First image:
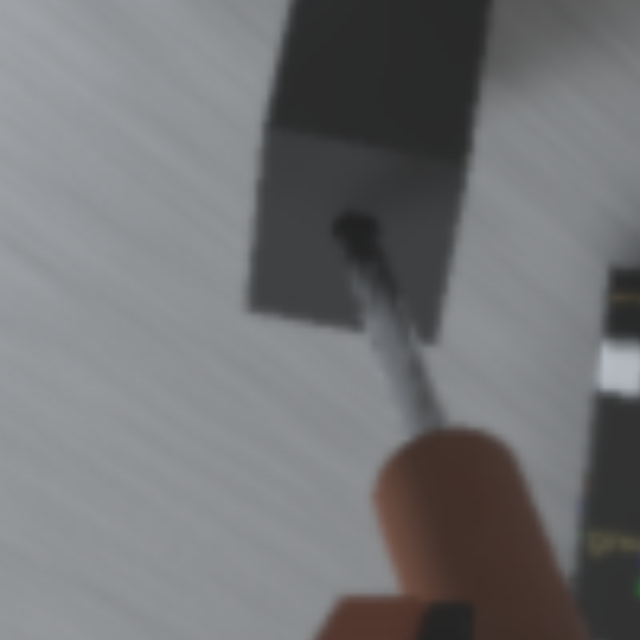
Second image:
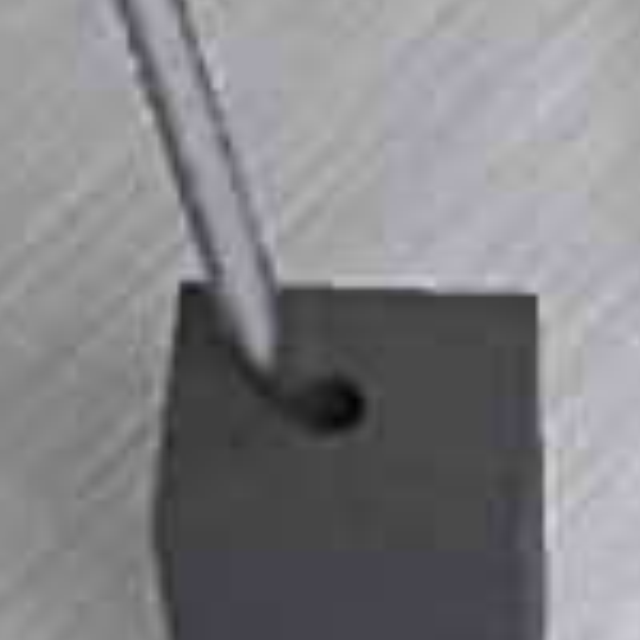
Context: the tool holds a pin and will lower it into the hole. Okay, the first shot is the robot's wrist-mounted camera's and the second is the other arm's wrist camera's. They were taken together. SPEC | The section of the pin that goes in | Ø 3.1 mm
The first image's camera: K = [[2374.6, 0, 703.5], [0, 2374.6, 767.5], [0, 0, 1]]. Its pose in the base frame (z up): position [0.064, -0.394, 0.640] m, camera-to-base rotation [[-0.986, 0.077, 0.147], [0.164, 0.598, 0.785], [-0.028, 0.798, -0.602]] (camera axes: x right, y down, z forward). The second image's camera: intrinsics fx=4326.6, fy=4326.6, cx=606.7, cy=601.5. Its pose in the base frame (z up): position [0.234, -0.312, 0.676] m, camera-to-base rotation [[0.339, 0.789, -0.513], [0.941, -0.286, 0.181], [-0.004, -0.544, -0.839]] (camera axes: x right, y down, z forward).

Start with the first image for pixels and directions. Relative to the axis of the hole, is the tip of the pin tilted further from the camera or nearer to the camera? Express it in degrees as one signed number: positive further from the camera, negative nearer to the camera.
14
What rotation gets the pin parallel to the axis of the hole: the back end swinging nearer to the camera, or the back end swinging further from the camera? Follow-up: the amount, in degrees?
14 deg further
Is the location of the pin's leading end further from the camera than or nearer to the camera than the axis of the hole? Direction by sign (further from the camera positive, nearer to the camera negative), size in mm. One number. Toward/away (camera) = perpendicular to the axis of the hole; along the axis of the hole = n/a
-1.9
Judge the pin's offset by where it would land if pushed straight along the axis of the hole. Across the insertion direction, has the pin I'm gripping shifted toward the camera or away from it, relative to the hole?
It has shifted toward the camera.
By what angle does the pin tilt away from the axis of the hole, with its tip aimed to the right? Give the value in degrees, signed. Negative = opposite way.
-15
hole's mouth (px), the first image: (357, 232)
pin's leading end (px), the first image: (347, 211)
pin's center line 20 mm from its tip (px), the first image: (400, 359)
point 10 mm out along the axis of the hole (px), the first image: (340, 324)
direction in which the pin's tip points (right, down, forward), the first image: [-0.28, -0.66, 0.69]
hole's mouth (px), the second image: (327, 404)
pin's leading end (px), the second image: (287, 415)
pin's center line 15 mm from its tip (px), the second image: (204, 169)
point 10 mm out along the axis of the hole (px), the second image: (315, 281)
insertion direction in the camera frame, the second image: [0.00, 0.54, 0.84]
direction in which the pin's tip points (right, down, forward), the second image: [0.21, 0.74, 0.64]
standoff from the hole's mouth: 0.2 mm
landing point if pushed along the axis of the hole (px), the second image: (287, 418)
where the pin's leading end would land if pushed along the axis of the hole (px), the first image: (347, 209)
